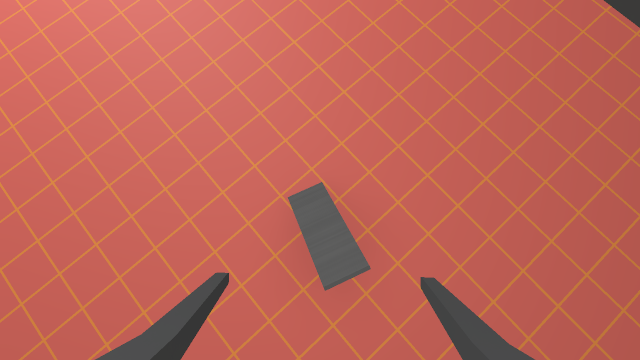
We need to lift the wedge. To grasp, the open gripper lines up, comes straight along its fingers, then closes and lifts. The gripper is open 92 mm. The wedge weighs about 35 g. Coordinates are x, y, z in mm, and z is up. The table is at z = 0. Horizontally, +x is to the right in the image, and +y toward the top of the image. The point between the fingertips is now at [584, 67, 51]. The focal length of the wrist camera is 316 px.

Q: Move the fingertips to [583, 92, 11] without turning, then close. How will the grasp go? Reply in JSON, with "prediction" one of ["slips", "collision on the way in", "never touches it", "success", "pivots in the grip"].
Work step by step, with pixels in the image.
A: Open fingertips: [249, 230] and [396, 233]
Their height above the table: 11 mm
Way in: clear.
The fingers overlap it by 36 mm from their tips.
Width at the pads: 32 mm
Once gripped, the pads press on it about 15° from head-on.
Weight: about 35 g
Center of mass: [329, 242]
The pads can hold that.
Answer: {"prediction": "success"}

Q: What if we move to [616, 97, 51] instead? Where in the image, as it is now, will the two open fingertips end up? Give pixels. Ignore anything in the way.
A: [296, 214] and [481, 218]

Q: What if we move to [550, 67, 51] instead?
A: [159, 277] and [349, 281]

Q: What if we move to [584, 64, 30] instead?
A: [240, 279] and [409, 283]
